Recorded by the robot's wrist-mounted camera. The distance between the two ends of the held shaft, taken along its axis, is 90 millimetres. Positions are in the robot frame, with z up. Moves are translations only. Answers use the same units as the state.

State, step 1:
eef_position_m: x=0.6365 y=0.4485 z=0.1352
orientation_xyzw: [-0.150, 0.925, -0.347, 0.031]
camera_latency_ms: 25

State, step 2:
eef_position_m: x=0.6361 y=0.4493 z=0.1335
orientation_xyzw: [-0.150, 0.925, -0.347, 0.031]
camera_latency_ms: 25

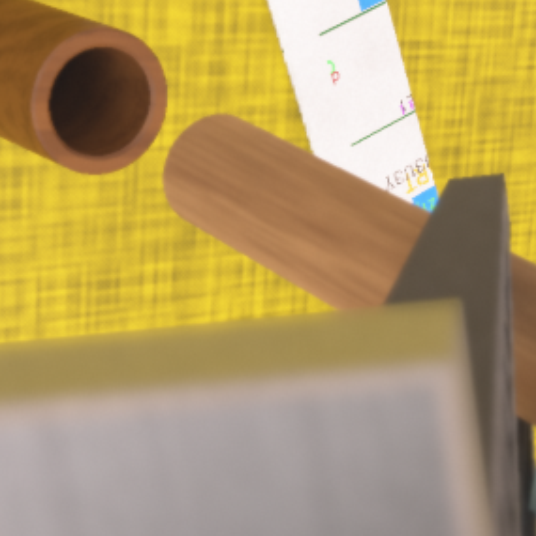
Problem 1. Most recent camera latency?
25 ms

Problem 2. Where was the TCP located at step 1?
x=0.6365 y=0.4485 z=0.1352

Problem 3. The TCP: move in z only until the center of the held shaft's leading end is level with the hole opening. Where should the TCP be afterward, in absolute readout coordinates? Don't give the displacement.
x=0.6361 y=0.4493 z=0.1050
